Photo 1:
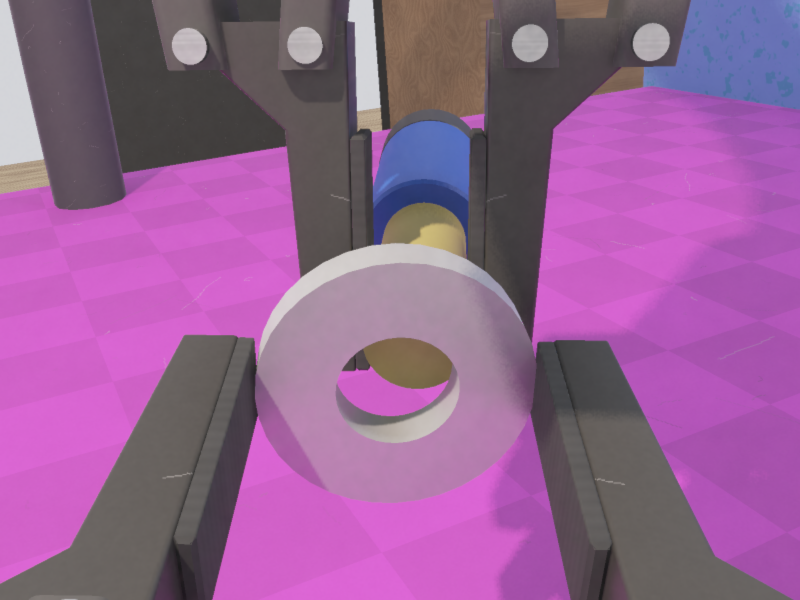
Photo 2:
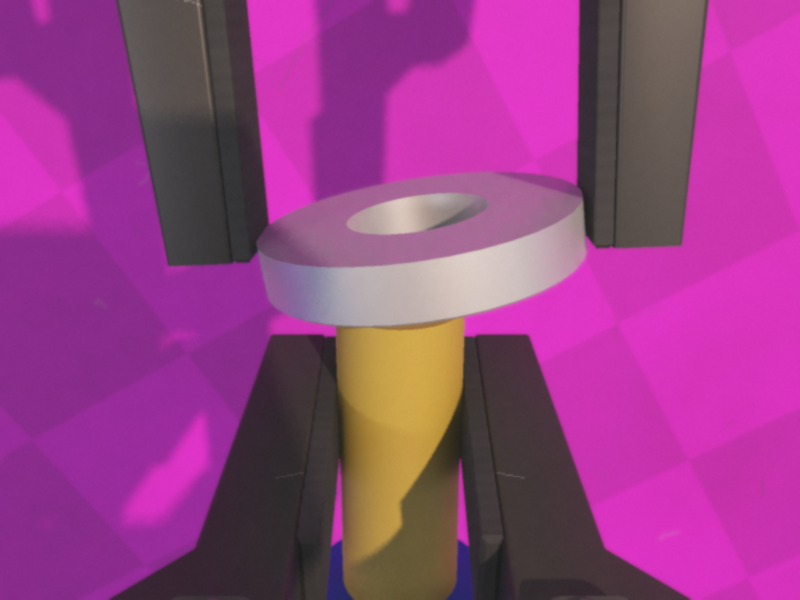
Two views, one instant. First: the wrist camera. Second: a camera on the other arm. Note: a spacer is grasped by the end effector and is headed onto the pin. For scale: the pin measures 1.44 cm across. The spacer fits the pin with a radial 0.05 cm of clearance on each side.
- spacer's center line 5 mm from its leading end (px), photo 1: (397, 387)
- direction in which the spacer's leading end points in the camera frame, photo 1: [-0.10, -0.45, 0.89]
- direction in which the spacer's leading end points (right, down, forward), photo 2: [0.15, 0.93, 0.34]
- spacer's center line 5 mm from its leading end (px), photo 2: (418, 221)
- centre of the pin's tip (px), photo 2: (400, 303)
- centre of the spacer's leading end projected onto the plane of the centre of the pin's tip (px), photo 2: (424, 299)
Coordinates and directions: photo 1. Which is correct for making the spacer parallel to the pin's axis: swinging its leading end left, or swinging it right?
right
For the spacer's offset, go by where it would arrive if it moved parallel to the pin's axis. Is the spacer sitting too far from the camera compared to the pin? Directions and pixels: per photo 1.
Yes
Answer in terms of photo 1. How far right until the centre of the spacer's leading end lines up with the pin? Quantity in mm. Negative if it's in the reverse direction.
2.6
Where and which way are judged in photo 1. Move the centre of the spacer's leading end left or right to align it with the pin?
right
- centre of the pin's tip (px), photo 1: (415, 342)
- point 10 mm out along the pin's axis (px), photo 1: (412, 381)
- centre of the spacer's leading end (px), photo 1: (393, 366)
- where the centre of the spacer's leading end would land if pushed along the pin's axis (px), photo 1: (395, 351)
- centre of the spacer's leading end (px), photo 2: (425, 265)
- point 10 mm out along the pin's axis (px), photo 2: (400, 216)
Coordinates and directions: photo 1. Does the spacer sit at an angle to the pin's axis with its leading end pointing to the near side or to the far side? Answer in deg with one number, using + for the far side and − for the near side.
-1
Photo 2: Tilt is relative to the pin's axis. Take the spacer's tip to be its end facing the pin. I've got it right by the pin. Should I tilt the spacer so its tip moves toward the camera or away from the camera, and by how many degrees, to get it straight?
Tip away from the camera, 2°
